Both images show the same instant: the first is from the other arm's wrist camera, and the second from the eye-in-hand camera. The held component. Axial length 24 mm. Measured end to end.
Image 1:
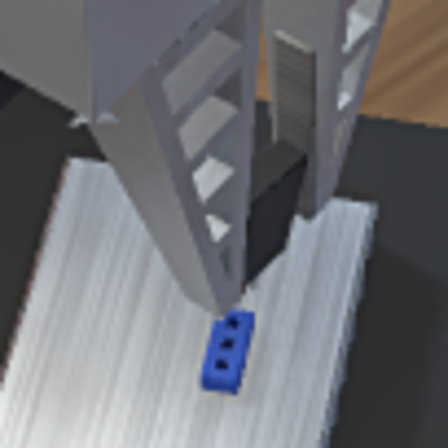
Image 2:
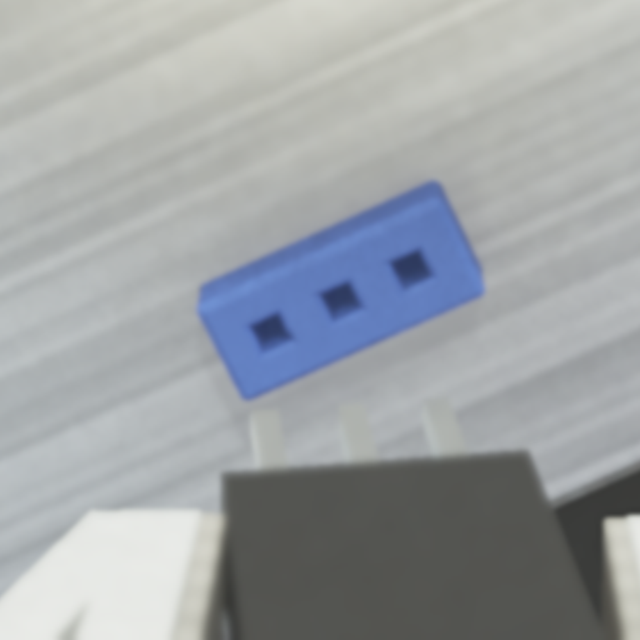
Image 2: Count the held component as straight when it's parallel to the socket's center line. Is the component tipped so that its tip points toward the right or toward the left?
Its tip points toward the left.

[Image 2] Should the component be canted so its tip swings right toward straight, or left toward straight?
Right

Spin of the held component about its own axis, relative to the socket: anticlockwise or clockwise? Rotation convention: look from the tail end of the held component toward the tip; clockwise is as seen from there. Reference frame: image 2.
Clockwise

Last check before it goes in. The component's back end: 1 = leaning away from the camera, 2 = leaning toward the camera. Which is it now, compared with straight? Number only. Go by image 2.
1

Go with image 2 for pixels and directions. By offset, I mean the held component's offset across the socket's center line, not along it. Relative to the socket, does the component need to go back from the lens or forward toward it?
Forward toward the lens, 0.9 mm.

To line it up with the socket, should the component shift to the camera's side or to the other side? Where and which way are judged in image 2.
the camera's side
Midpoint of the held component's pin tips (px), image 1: [236, 302]
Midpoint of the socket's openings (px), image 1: [227, 343]
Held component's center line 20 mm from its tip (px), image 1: [261, 193]
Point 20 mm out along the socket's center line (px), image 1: [230, 246]
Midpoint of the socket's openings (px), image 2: [340, 303]
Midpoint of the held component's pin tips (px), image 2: [350, 415]
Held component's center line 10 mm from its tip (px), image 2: [387, 561]
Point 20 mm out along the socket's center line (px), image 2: [338, 537]
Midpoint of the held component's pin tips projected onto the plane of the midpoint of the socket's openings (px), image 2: [350, 322]
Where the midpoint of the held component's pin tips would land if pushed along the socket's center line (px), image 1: [235, 344]
